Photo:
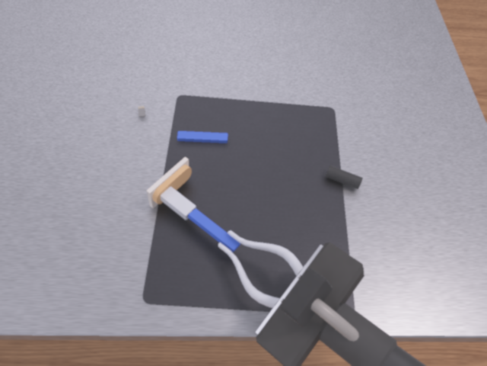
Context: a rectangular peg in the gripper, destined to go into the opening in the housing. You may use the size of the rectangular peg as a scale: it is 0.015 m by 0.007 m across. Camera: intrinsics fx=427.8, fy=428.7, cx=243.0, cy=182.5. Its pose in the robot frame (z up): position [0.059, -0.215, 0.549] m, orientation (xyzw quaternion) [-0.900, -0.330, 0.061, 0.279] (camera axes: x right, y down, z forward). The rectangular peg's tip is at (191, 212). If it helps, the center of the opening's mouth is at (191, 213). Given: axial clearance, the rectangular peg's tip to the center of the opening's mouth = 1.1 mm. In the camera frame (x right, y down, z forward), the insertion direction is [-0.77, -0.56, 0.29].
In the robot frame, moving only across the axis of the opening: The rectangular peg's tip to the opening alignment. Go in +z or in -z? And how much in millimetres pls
Unclear from this view: probably between 12.0 mm -z and 0.0 mm. I'd look again from closer, or from another side.
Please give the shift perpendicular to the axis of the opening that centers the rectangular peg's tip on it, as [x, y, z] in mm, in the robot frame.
[0.0, 0.3, -3.0]
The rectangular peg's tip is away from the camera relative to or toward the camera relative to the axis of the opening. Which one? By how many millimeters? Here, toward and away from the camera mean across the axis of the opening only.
Can't tell exactly from this view: somewhere between 15.0 mm toward and 2.0 mm away. I'd look again from closer, or from another side.
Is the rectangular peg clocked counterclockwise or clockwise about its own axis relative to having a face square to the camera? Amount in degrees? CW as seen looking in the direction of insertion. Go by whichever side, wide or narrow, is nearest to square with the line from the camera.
Hard to tell from this view: probably between 55° clockwise and 12° clockwise. I'd look again from closer, or from another side.
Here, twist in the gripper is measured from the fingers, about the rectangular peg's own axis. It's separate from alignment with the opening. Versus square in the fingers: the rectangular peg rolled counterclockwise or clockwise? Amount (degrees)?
Unclear from this view: probably between 35° clockwise and 8° counterclockwise. A closer look or another angle would help.
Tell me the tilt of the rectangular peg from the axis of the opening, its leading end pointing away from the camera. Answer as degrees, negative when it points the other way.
+1
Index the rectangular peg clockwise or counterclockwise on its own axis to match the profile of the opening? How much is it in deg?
Hard to tell from this view: somewhere between 1° clockwise and 42° counterclockwise. I'd look again from closer, or from another side.
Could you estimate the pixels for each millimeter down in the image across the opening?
0.7
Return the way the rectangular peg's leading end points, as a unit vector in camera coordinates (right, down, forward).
[-0.77, -0.56, 0.30]
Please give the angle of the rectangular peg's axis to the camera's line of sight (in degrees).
69
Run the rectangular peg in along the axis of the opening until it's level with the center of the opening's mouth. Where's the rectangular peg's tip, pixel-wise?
(190, 212)
